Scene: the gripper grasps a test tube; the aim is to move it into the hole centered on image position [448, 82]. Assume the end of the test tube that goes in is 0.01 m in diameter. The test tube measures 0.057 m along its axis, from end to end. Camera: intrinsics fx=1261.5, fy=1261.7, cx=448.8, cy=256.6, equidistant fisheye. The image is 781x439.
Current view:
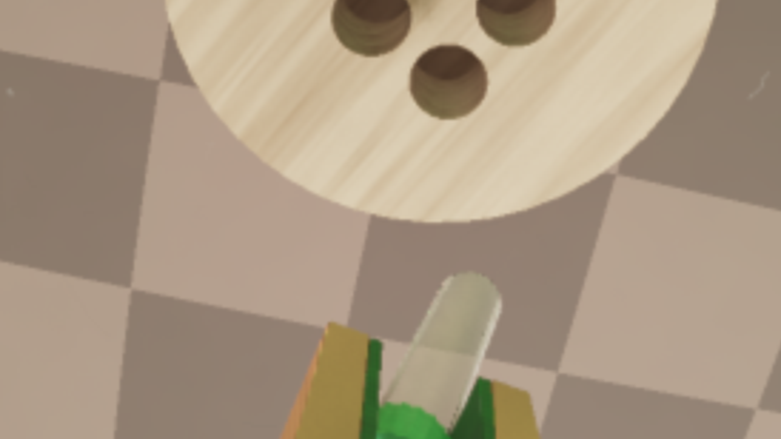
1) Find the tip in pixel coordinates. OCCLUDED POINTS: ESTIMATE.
(470, 300)

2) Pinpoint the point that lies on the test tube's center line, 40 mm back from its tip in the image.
(418, 413)

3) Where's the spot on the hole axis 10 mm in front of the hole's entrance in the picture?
(449, 99)

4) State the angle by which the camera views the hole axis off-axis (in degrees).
16 degrees

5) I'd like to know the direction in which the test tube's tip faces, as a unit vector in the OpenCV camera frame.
[0.18, -0.33, 0.93]

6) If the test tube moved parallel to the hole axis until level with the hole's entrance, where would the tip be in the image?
(465, 220)

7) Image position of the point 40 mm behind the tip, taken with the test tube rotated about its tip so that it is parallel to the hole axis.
(478, 437)

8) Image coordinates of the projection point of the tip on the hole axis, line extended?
(451, 143)

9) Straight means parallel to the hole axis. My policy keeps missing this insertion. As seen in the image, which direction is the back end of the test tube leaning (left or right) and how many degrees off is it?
Left, 11 degrees

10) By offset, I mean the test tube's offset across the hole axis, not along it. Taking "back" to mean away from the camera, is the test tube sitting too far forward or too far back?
too far back

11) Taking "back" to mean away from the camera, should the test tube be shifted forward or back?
forward

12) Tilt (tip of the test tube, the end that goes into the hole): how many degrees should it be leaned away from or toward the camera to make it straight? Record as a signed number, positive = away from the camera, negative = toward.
-5°
